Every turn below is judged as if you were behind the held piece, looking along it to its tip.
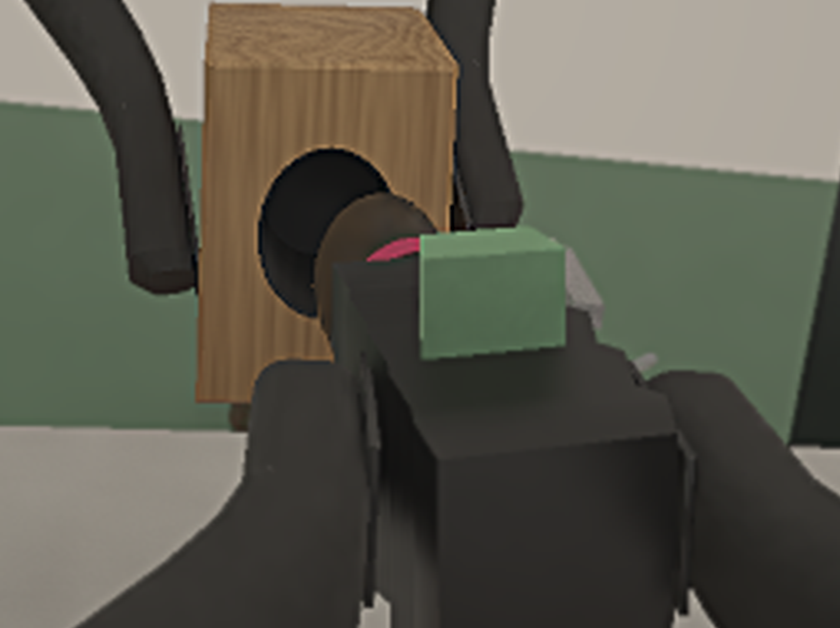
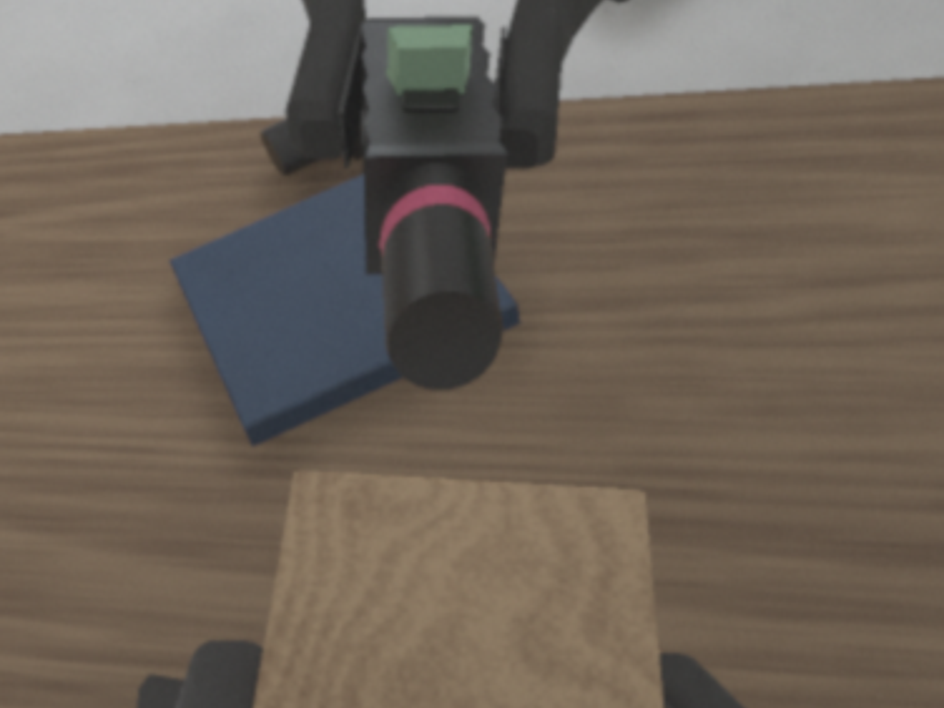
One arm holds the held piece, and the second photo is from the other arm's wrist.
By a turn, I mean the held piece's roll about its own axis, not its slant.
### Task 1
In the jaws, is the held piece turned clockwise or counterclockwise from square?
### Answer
counterclockwise
